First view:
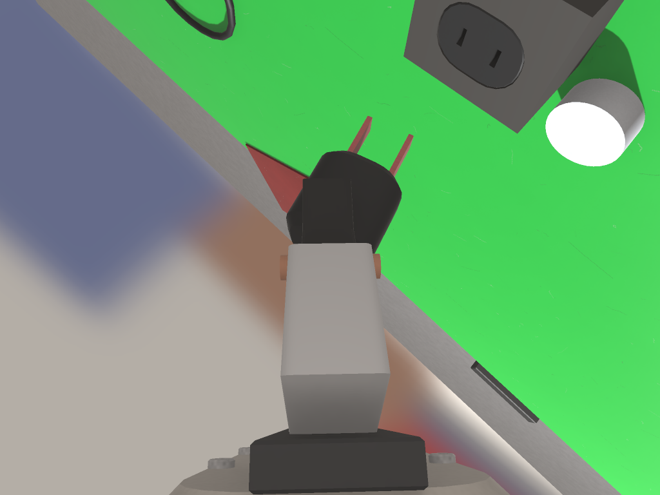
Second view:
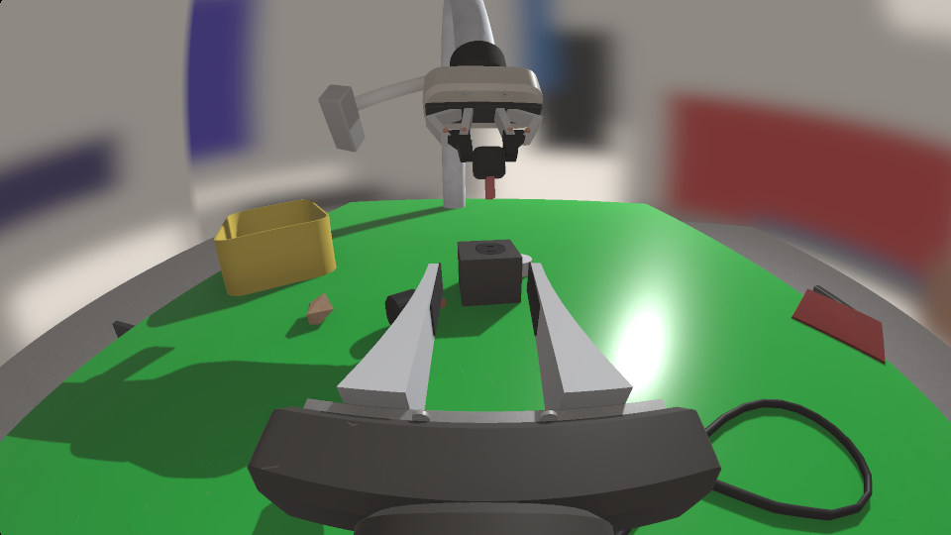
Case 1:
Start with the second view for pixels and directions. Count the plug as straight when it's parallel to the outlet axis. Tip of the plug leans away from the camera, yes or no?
No
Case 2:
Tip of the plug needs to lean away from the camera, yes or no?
Yes
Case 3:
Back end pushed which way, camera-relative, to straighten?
Toward the camera.
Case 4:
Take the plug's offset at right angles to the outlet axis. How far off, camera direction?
1 mm too close to the camera.
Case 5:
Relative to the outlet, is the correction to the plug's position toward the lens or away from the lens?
Away from the lens
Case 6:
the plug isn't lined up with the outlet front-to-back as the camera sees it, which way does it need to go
back, away from the camera
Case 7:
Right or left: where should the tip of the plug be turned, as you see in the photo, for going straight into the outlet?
left
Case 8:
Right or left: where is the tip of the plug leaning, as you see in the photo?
right
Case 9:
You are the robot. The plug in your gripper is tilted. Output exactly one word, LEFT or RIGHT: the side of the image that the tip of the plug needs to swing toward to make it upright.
LEFT
